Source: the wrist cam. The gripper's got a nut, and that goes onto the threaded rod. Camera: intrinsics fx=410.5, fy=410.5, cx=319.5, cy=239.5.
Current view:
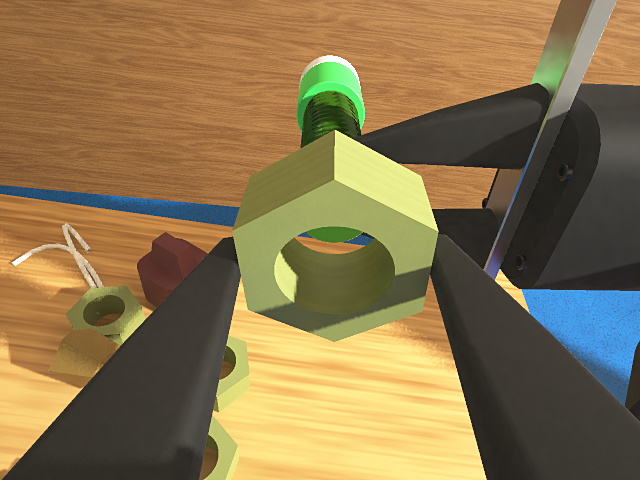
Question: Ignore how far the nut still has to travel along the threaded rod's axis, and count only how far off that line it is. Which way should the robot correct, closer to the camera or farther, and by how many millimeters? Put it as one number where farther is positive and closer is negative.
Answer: +13.2 mm

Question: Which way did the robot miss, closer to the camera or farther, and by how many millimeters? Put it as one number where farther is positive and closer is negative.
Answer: -13.2 mm

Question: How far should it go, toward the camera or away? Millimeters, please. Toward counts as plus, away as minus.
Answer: -13.2 mm

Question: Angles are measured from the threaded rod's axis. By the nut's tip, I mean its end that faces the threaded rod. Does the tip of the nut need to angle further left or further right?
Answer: Further left

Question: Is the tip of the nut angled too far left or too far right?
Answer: Too far right

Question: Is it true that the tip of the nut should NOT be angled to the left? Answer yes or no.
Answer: no
